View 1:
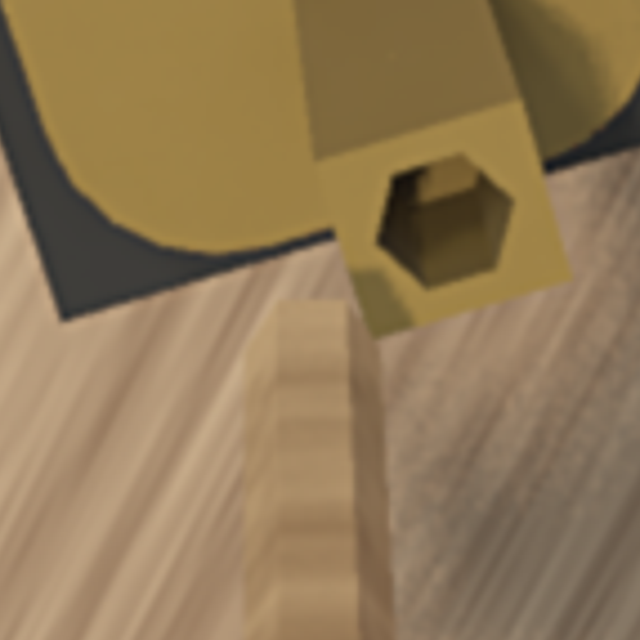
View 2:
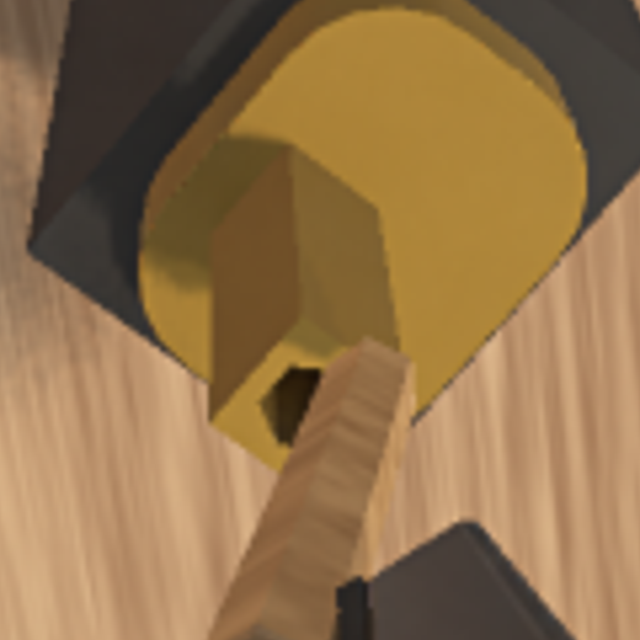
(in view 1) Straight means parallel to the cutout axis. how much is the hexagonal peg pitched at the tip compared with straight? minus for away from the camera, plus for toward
+13°
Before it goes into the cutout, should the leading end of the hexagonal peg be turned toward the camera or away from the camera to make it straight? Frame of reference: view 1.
away
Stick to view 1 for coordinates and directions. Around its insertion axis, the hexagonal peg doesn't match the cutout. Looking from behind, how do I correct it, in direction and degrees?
Counter-clockwise by 16°
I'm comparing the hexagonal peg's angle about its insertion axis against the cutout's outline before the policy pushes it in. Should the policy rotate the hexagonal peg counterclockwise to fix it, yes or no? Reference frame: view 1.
Yes.
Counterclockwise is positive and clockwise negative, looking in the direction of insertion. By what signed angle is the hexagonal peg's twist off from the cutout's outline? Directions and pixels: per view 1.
-16°
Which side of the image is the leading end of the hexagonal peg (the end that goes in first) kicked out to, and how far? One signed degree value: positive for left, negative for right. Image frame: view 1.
-3°
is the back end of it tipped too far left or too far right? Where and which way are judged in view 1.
left
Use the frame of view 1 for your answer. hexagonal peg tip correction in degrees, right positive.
-3
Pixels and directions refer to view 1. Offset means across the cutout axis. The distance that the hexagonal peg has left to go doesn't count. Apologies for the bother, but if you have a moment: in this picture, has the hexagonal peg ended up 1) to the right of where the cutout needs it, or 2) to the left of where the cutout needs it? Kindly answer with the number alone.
2
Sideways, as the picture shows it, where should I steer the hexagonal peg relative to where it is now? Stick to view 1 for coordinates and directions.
Further right
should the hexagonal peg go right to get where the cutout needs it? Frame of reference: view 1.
yes
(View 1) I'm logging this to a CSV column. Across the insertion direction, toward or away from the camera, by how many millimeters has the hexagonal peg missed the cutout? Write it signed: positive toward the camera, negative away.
-2.1
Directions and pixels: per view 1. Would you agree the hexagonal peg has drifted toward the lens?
No
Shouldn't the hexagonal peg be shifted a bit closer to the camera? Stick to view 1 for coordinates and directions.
Yes
